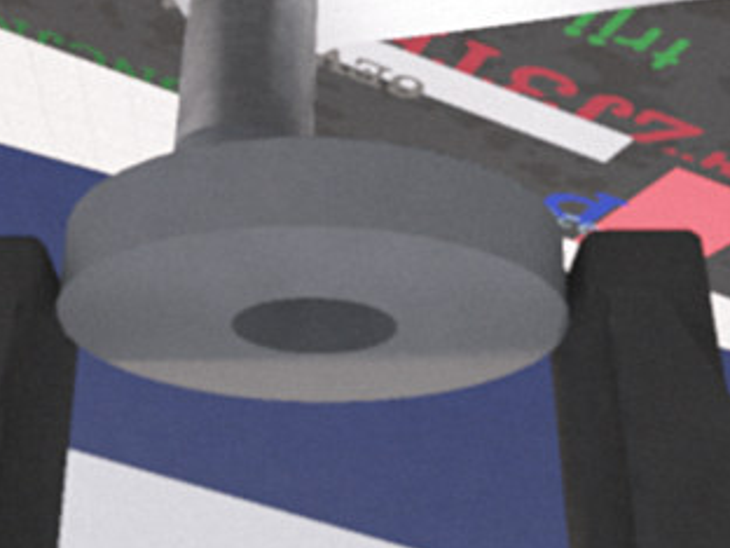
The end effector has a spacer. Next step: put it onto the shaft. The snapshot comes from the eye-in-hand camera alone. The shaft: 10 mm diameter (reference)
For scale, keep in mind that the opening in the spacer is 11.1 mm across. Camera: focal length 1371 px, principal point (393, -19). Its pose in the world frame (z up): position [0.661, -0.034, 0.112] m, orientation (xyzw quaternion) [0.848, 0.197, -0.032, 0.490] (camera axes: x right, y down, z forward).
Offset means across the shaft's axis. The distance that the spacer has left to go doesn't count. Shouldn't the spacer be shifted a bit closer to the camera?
No
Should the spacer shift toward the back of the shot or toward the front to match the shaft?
Toward the back
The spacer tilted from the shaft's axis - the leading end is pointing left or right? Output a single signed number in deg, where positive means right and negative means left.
0
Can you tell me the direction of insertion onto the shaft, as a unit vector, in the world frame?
[-0.21, -0.13, -0.97]
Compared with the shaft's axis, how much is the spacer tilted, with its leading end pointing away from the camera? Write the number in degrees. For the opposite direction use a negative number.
-3
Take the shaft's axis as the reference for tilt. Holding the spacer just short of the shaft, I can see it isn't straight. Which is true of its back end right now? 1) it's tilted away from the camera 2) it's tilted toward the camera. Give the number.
1
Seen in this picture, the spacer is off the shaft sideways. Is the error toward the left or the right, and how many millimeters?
Toward the right, 5.6 mm
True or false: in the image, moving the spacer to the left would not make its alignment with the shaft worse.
True
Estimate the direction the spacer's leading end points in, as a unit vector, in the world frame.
[-0.23, -0.09, -0.97]
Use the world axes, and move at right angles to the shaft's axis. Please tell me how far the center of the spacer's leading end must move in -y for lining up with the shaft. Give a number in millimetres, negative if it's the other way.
1.9
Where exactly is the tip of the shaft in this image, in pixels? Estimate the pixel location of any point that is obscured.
(241, 158)
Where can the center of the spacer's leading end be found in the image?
(317, 244)
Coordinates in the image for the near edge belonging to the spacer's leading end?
(331, 133)
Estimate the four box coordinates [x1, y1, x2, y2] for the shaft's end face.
[172, 123, 310, 190]
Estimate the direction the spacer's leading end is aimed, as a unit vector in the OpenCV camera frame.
[0.00, -0.84, 0.55]
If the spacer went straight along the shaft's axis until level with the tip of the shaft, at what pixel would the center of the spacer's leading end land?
(321, 157)
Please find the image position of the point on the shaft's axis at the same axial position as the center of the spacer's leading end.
(235, 245)
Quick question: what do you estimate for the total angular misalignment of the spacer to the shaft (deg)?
3
